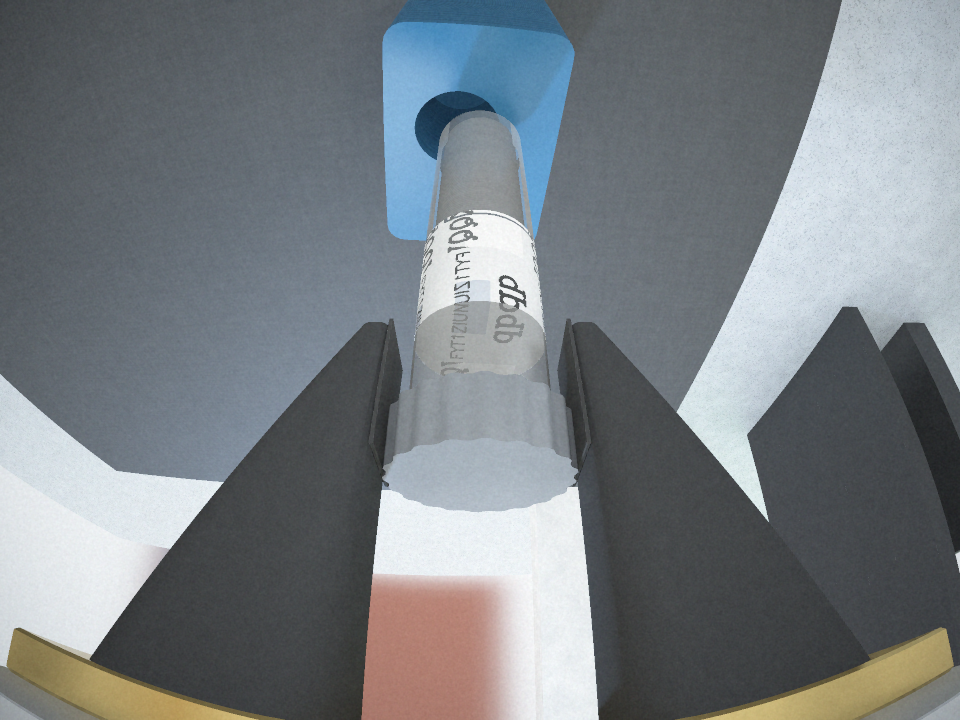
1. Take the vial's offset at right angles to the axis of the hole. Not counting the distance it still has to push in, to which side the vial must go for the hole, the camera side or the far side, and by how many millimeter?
To the camera side, 1.3 mm.
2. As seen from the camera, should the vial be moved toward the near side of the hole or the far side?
near
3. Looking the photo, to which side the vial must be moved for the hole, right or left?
Left
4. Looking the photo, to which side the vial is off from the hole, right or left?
Right
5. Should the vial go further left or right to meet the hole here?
left
